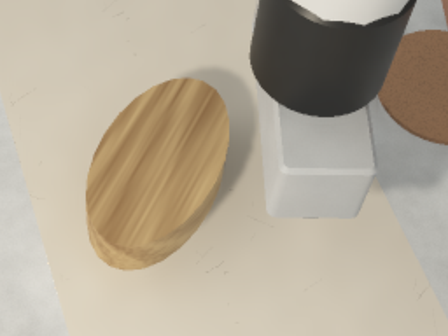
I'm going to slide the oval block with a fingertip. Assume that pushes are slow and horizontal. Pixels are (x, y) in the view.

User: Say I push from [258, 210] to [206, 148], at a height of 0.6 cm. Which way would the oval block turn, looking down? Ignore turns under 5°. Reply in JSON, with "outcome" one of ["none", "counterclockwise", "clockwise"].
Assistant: {"outcome": "counterclockwise"}
